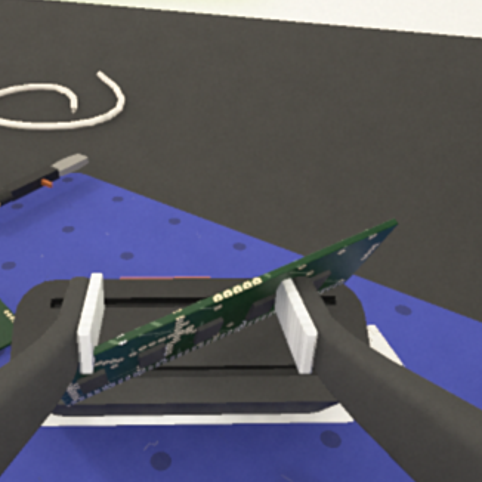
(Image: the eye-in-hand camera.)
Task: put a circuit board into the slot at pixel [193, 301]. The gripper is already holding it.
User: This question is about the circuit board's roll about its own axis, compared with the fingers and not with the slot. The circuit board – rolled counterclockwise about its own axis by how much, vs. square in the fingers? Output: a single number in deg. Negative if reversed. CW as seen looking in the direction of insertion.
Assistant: 25
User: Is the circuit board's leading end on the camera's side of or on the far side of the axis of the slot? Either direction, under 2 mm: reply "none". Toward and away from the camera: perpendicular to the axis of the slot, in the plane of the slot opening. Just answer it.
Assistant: camera's side
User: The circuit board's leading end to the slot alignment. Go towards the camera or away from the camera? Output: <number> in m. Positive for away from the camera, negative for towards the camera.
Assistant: 0.011
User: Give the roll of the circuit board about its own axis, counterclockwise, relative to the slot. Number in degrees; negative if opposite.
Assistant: 24
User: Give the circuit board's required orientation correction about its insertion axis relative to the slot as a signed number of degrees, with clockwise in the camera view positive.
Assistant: 24°
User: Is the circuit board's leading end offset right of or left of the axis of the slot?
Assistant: right
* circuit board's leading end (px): (213, 338)
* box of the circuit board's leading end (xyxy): [72, 280, 340, 404]
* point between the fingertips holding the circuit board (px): (189, 291)
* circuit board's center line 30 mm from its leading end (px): (230, 297)
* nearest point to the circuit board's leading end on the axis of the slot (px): (196, 289)
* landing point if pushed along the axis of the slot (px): (209, 348)
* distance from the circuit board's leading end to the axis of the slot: 0.014 m
